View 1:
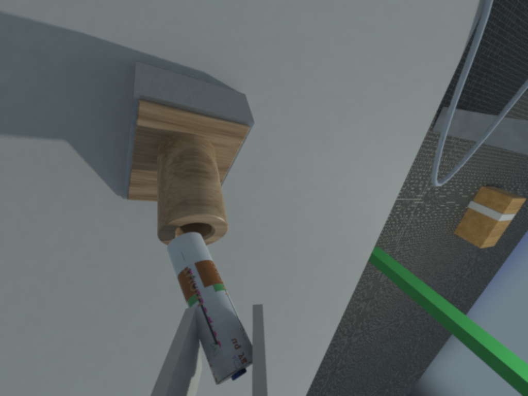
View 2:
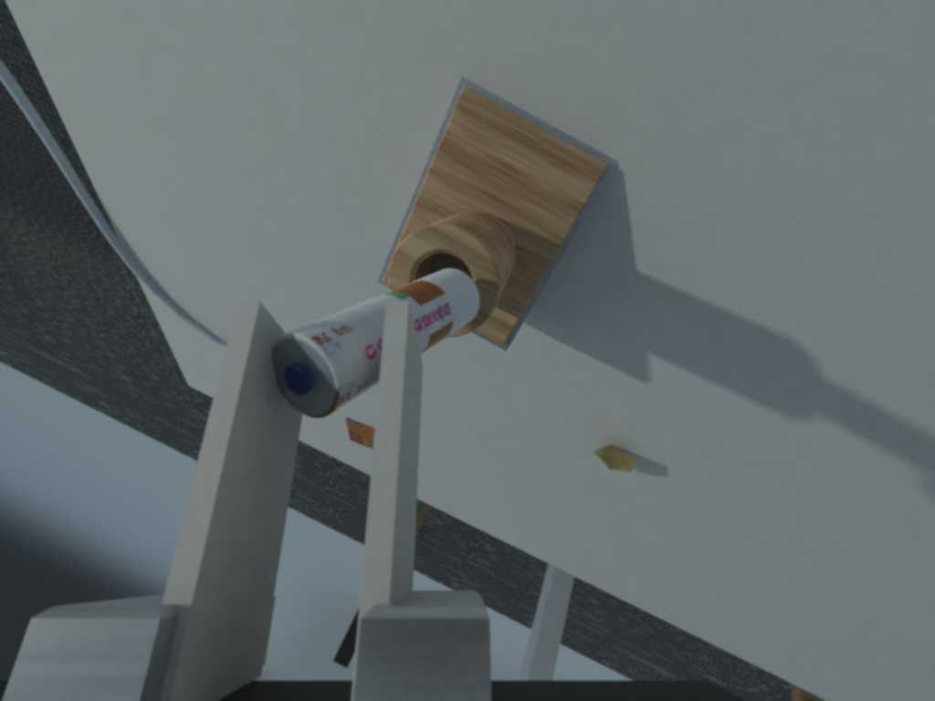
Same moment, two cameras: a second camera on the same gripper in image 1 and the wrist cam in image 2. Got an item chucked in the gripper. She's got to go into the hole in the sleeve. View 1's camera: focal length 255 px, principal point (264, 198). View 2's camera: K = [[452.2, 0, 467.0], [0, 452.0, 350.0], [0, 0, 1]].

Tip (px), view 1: (184, 242)
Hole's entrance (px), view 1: (194, 233)
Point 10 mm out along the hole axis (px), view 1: (196, 255)
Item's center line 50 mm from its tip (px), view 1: (238, 372)
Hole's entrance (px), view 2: (442, 284)
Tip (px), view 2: (453, 297)
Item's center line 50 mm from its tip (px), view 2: (301, 377)
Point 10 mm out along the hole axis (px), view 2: (432, 293)
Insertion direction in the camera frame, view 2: [0.18, -0.36, 0.91]
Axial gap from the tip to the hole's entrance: 4 mm
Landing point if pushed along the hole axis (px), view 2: (457, 292)
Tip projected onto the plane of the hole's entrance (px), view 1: (183, 233)
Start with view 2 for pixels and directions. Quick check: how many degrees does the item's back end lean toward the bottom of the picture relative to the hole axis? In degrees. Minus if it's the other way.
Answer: 1
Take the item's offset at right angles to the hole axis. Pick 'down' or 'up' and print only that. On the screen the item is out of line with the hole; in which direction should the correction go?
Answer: up
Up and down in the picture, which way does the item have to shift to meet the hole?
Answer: Up
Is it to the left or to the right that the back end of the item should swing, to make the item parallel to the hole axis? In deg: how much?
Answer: Right, 16°
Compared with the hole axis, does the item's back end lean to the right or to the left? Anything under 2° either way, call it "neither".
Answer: Left
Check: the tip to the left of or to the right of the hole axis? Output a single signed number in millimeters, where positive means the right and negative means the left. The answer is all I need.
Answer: 4
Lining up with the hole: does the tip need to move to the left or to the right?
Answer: Left
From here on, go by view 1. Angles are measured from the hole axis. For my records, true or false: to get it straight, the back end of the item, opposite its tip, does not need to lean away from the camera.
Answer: False
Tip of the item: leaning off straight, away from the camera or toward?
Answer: Away
